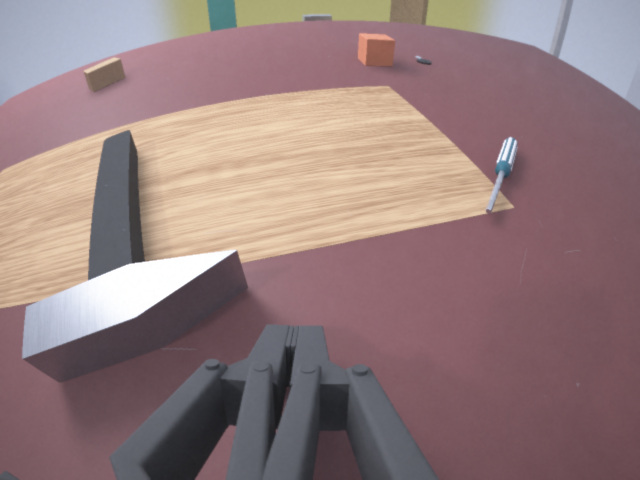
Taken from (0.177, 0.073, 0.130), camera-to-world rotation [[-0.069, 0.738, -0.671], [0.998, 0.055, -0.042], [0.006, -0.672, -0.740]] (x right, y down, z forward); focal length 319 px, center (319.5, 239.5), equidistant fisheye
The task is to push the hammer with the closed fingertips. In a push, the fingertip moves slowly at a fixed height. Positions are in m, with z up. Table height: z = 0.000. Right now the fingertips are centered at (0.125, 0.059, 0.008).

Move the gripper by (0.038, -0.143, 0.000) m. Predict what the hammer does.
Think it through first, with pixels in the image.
The push goes from (294, 345) to (23, 361).
In the image, it goes mostly left.
The center of mass is at (111, 304). Projected to the push's height, it's at (117, 311).
The push's line passes below the center of mass.
Pushing left, below the center of mass, turns it clockwise.
Answer: It slides, and turns clockwise by about 10° (seen from above).

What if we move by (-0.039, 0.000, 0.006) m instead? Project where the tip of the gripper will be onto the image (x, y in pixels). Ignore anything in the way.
(303, 262)

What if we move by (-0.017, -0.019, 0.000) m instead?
(256, 307)

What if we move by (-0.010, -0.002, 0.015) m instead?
(290, 306)

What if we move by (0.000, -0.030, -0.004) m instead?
(226, 341)

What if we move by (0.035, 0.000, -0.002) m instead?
(285, 428)
